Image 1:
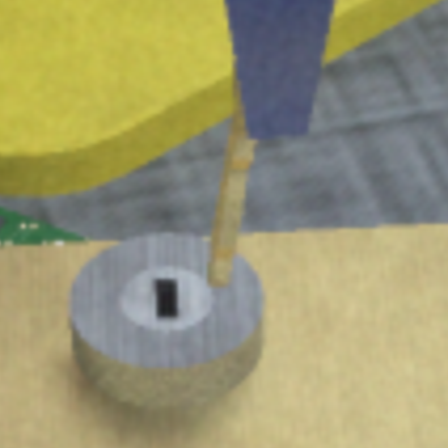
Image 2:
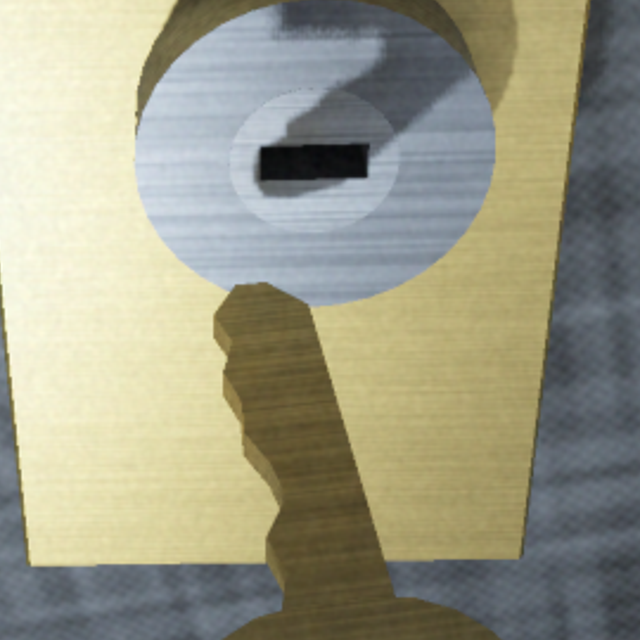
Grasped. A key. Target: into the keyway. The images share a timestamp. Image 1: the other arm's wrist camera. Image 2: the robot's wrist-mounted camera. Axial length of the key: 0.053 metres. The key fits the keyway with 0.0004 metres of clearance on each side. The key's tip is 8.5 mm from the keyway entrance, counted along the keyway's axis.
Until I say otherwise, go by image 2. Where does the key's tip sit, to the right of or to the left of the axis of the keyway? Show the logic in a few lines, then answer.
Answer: Tip at (250, 294), keyway at (314, 162)
Gap along the axis ≈ 8.5 mm
Pushed straight in, it lands at (245, 236)
Its miss has a component of 77.6 px left
Scale that way ≈ 11.56 px/mm
Offset = 77.6 / 11.56 = 6.7 mm
Answer: left

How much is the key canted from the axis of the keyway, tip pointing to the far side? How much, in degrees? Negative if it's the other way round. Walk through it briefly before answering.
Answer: If it were straight, the key would be seen about 37° from end-on
It's seen about 47° from end-on
Its tail end leans 47 - 37 = 10° to the far side, so its tip points to the near side
Answer: -10

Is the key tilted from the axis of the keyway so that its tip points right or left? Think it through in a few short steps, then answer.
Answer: Tip at (250, 294)
30 mm back along its center line: (331, 613)
If it were straight, that would be at (272, 568)
The difference has a component of 52.6 px right
At about 15.05 px/mm, that's 52.6 / 15.05 = 3.5 mm
Its tail end leans asin(3.5 / 30) = 7° that way, so its tip points left
Answer: left

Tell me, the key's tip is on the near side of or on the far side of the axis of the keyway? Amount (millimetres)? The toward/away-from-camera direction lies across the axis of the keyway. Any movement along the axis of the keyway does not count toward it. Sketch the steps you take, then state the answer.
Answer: Image 2: tip at (250, 294), keyway at (314, 162)
Image 1: tip at (216, 282), keyway at (166, 298)
Let g be the gap along the axis, d the offset away from image 2's camera, and s the offset to the right in image 2
s ≈ -6.7 mm
In image 2 it looks 10.1 mm out along the axis: 0.53 g + 0.85 d + 0.04 s = 10.1
In image 1 it looks 2.2 mm out along the axis: 0.72 g + 0.09 d + 0.68 s = 2.2
Solving: g = 8.5 mm, d = 6.9 mm
Answer: far side, 6.9 mm
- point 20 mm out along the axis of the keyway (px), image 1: (163, 202)
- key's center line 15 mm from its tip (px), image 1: (231, 200)
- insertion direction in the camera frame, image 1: [0.00, 0.69, 0.72]
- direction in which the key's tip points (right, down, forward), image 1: [-0.16, 0.78, 0.61]
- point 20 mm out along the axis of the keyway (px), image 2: (337, 303)
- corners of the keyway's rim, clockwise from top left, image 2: (260, 145), (369, 143), (367, 178), (259, 180)
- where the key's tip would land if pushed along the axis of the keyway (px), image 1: (217, 322)
